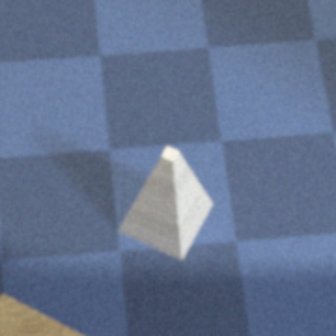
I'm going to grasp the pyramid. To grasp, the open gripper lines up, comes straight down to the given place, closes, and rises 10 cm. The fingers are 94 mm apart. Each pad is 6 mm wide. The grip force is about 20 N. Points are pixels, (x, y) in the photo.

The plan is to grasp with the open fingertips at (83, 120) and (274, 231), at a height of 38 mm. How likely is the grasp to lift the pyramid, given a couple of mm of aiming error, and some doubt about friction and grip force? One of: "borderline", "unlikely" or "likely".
likely
